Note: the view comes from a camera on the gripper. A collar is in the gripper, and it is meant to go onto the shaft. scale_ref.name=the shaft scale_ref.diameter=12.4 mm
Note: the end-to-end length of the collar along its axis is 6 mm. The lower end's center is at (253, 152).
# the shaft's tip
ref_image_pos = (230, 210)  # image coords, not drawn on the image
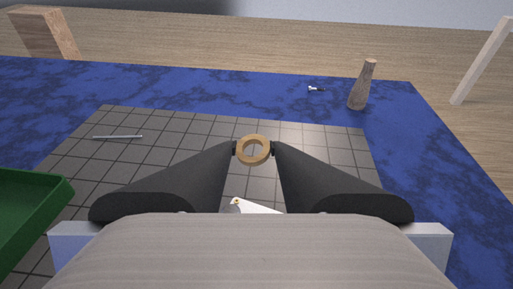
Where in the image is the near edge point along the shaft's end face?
(230, 216)

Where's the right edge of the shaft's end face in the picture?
(238, 210)

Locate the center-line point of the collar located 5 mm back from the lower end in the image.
(252, 148)

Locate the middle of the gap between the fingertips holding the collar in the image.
(253, 144)

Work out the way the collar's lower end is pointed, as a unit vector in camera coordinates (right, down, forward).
[0.15, 0.58, 0.80]

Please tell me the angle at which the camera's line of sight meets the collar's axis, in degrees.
36°

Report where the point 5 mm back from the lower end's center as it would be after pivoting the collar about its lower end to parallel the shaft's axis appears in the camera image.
(254, 147)

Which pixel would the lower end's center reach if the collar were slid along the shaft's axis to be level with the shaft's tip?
(253, 161)

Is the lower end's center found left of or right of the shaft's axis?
Right

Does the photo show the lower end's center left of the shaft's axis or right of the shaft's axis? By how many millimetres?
Right, 15 mm

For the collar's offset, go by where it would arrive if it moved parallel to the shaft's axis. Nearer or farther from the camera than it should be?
farther

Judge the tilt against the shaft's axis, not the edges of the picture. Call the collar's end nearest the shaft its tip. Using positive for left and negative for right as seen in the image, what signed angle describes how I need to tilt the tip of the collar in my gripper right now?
11°

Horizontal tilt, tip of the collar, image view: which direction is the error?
Right

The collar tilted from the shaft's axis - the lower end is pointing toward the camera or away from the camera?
Away
